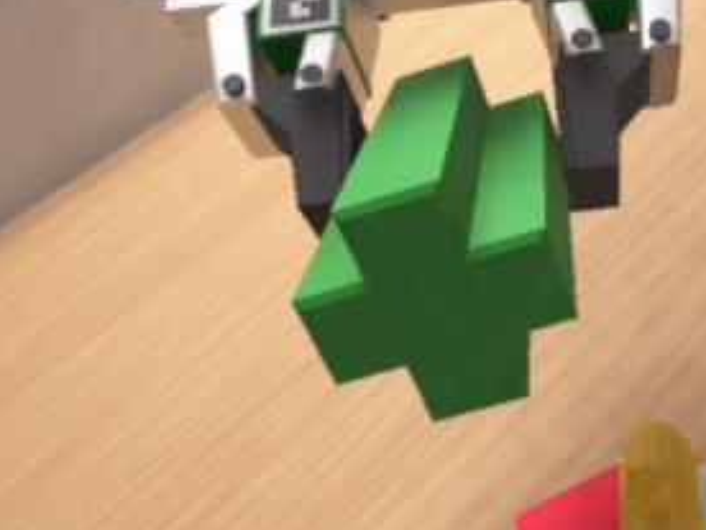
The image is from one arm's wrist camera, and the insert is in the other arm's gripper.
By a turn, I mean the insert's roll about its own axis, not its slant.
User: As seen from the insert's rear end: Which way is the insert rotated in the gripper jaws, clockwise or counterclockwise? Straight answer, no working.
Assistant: clockwise
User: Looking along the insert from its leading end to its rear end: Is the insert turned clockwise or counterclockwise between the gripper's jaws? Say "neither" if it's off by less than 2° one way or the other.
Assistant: counterclockwise
